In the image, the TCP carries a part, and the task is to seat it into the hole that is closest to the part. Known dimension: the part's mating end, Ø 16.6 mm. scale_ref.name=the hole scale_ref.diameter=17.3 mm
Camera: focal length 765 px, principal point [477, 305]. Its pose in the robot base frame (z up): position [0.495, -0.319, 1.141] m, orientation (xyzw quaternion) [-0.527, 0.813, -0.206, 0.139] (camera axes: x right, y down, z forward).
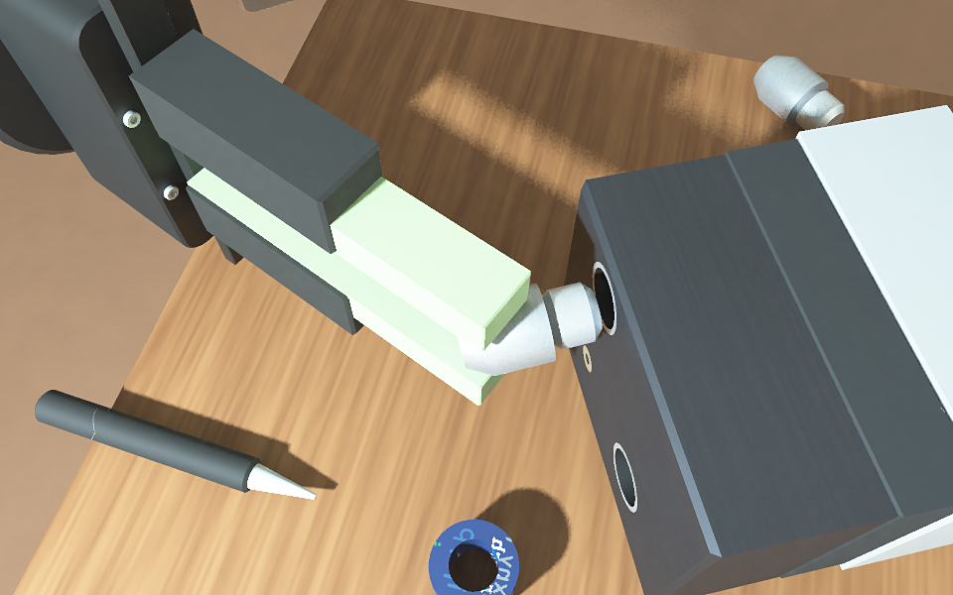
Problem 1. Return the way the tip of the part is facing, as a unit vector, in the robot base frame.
[-0.20, -0.98, 0.10]

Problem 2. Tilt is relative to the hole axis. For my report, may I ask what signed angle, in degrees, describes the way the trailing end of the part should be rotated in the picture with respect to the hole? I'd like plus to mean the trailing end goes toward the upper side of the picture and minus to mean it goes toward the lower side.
+3°

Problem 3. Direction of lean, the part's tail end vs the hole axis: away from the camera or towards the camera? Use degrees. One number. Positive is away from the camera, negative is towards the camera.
+5

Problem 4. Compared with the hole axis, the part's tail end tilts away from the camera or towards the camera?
away

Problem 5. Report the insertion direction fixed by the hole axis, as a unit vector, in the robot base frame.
[-0.20, -0.98, 0.00]

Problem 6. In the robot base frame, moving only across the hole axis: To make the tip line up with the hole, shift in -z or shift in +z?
-z

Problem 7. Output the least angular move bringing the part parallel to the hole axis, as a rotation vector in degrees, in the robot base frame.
[5, -1, 0]

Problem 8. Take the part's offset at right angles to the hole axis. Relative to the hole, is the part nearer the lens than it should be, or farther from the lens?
Nearer

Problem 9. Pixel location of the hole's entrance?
[604, 298]

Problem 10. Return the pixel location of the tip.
[595, 309]

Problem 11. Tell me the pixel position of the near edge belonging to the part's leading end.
[599, 309]

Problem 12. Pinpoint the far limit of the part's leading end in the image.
[592, 310]

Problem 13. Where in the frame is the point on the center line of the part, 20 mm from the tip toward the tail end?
[523, 327]

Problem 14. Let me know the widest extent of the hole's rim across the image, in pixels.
63

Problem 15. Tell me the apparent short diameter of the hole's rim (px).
16

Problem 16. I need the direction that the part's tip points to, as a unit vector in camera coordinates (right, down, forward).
[0.97, -0.24, 0.01]

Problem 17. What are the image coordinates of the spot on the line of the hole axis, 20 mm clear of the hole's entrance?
[533, 312]

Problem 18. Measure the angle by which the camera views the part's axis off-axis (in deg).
81

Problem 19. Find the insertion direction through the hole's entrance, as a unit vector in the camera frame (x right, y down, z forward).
[0.98, -0.19, 0.10]

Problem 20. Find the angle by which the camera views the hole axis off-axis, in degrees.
75

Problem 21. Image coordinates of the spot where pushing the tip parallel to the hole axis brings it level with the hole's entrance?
[608, 307]

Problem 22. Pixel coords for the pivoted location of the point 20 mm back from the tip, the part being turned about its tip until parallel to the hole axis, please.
[523, 324]
